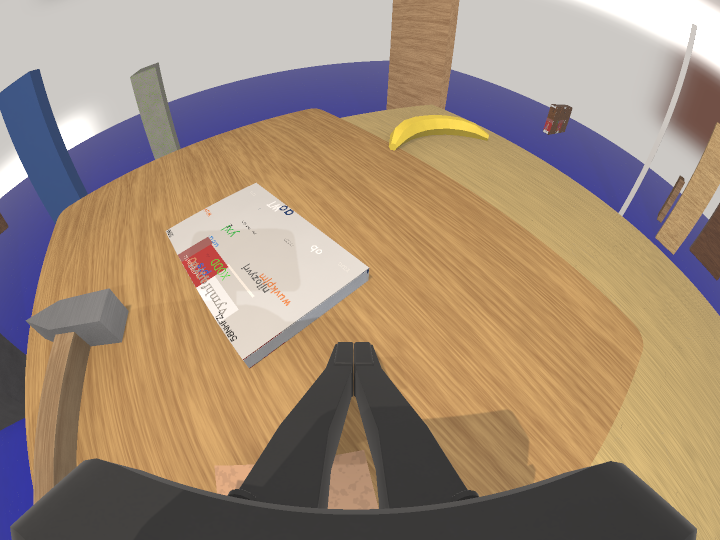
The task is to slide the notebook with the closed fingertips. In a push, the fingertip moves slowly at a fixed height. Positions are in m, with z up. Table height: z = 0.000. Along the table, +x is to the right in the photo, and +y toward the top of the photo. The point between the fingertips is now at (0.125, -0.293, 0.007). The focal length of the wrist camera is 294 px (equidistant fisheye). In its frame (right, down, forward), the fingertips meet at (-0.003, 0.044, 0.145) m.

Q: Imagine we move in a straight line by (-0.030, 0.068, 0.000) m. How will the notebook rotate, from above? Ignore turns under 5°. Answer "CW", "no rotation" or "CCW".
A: CCW
